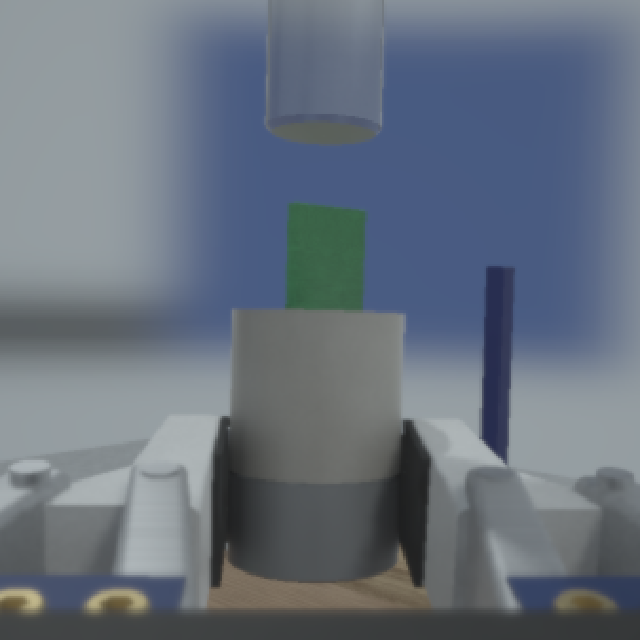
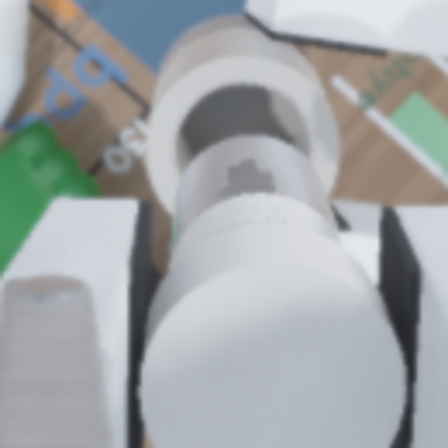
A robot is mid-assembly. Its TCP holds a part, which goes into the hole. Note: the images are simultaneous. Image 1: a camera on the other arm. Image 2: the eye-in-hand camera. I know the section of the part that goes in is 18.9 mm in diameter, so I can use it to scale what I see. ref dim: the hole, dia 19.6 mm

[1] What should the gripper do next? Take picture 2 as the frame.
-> It's lined up and straight, so slide it straight in.
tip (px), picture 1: [323, 133]
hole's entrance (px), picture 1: [318, 311]
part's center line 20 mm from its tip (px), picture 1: [326, 11]
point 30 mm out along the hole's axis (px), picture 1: [323, 127]
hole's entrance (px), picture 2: [243, 151]
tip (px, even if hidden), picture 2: [250, 208]
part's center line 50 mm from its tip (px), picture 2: [270, 367]
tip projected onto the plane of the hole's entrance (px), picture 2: [244, 151]
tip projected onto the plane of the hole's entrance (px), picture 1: [319, 311]
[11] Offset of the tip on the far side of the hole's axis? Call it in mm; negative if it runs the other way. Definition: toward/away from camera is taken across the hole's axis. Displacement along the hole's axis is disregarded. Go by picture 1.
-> 0
